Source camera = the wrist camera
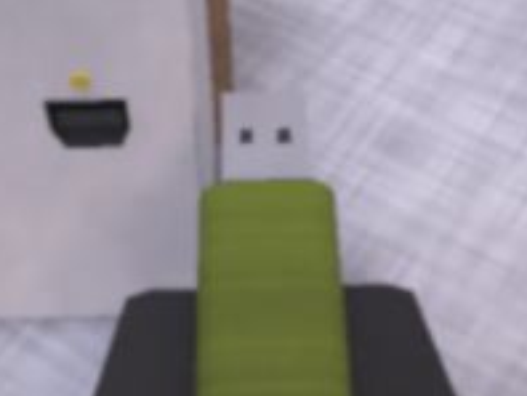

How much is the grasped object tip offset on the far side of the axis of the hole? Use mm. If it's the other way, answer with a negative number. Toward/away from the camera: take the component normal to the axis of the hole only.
-3.7

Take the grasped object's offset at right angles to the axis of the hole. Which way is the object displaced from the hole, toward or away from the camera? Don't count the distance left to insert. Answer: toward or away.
toward
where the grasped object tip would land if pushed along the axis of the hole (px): [263, 106]
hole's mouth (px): [89, 124]
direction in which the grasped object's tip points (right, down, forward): [-0.02, -0.80, 0.60]
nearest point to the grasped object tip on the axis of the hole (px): [88, 134]
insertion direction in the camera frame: [-0.02, -0.80, 0.60]
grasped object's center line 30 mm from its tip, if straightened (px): [272, 388]
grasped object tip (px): [264, 115]
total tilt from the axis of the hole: 0°
